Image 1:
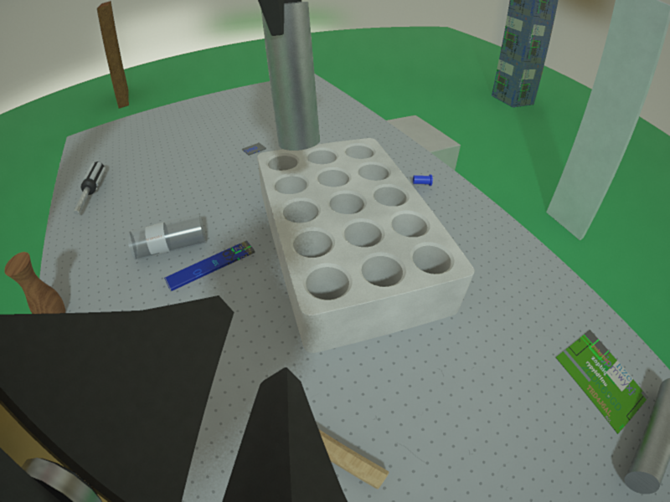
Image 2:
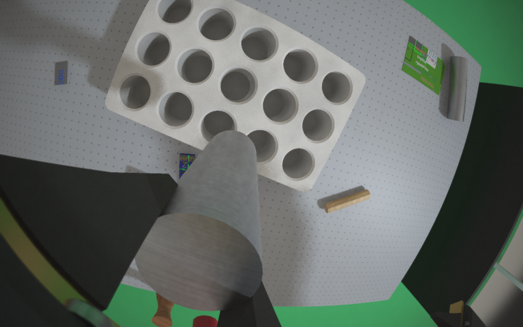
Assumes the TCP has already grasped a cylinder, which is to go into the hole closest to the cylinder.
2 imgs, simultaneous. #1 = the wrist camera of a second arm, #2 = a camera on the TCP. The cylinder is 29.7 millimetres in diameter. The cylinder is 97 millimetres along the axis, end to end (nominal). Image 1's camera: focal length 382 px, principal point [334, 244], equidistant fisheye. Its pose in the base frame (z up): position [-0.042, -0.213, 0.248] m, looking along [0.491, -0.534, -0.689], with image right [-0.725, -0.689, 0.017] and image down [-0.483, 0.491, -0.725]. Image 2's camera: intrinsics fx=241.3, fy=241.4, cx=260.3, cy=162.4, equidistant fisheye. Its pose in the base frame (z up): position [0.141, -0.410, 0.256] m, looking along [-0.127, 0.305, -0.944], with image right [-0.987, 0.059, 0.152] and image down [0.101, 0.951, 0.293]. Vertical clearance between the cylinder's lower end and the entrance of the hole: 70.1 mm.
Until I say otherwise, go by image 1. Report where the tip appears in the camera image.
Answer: [299, 142]

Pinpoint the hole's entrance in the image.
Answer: [300, 209]

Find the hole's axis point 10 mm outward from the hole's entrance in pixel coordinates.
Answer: [300, 200]

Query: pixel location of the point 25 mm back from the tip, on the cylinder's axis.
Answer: [295, 108]

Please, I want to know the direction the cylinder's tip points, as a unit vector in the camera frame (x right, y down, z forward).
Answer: [0.06, 0.78, 0.62]

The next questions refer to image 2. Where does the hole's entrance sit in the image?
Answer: [217, 128]

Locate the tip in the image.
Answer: [231, 155]

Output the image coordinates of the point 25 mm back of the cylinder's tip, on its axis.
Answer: [226, 168]

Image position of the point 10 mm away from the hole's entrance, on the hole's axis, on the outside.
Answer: [217, 130]

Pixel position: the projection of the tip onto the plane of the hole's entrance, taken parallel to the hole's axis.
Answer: [228, 133]

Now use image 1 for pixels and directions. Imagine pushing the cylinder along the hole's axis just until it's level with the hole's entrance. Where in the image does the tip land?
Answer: [302, 217]

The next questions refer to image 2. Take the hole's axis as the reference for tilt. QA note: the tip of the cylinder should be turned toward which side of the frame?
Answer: Left

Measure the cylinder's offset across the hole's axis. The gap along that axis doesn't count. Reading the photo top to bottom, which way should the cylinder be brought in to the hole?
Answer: Toward the top

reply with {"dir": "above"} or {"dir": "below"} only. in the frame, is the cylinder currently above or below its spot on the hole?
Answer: {"dir": "below"}

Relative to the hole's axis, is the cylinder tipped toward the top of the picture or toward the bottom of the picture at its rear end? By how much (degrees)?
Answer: 0°

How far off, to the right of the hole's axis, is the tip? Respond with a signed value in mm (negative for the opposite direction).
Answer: 9

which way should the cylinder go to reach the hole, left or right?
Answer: left
